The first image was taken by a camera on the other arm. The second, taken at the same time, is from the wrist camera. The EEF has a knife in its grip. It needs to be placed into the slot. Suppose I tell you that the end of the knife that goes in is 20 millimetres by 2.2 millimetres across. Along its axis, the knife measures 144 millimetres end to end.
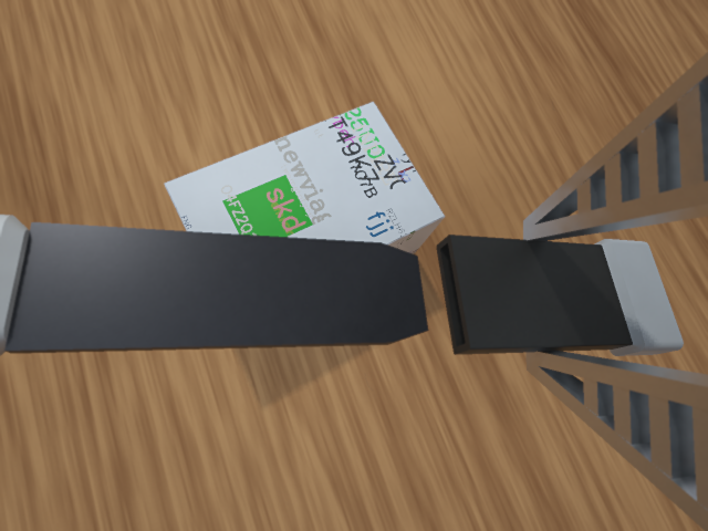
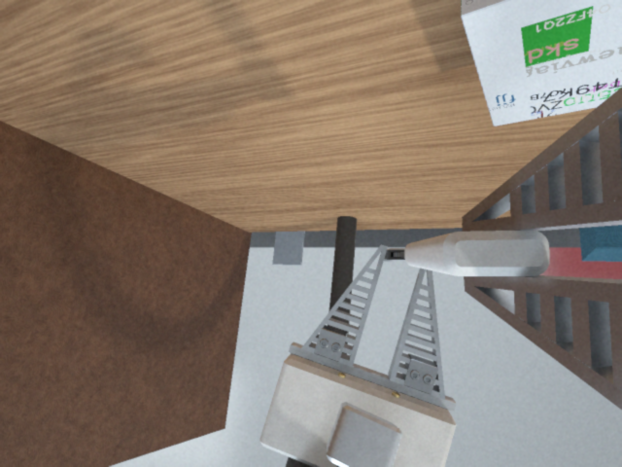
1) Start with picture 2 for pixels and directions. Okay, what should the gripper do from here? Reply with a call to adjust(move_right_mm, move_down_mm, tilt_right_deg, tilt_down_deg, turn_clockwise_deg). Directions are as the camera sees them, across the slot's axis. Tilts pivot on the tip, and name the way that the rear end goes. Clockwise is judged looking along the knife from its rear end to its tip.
adjust(0.0, 0.0, 0, 0, 0)

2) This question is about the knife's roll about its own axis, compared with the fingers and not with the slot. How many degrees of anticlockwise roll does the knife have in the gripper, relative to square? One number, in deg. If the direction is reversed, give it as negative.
0
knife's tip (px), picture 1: (421, 292)
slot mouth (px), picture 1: (451, 293)
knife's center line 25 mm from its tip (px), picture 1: (297, 290)
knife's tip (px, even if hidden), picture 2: (410, 254)
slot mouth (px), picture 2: (408, 254)
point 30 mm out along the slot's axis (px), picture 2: (415, 254)
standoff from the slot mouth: 6.9 mm
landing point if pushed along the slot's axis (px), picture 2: (408, 254)
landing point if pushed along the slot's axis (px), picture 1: (451, 293)
